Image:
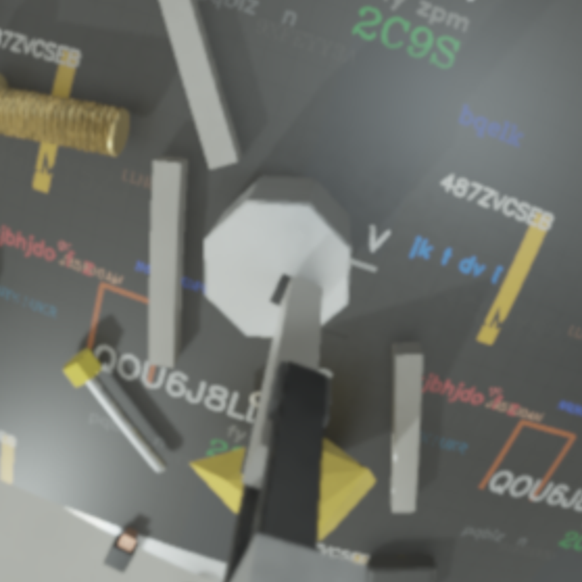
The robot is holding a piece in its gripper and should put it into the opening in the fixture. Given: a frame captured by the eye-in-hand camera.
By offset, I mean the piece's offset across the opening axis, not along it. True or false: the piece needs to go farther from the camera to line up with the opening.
True
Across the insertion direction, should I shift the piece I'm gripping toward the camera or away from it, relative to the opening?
I should shift it away from the camera.
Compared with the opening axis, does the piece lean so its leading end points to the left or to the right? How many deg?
0°
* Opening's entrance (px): (291, 294)
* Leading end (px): (302, 296)
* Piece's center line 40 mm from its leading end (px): (293, 352)
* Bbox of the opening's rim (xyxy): [268, 272, 314, 315]
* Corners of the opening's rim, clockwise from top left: (282, 272), (314, 286), (300, 315), (268, 301)
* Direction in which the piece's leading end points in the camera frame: [0.07, -0.35, 0.93]
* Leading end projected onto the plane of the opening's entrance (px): (302, 293)
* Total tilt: 1°
